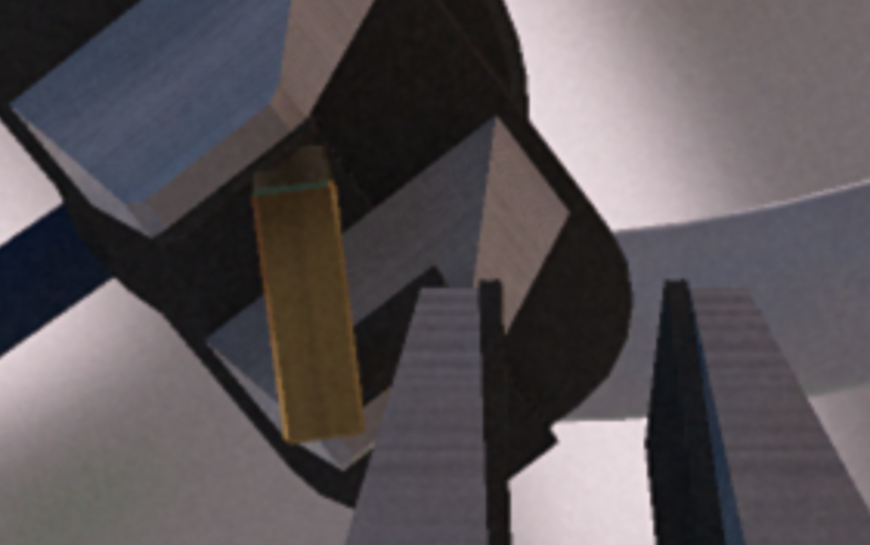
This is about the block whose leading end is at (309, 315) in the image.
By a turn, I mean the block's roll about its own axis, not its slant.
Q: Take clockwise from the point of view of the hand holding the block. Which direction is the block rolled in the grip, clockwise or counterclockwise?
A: counterclockwise
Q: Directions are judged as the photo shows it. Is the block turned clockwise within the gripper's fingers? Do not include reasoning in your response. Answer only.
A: yes
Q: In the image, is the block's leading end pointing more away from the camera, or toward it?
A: toward
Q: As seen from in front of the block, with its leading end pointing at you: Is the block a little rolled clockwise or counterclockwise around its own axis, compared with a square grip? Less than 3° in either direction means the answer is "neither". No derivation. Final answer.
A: clockwise
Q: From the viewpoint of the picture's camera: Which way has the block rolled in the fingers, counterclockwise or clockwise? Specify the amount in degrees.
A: 31° clockwise
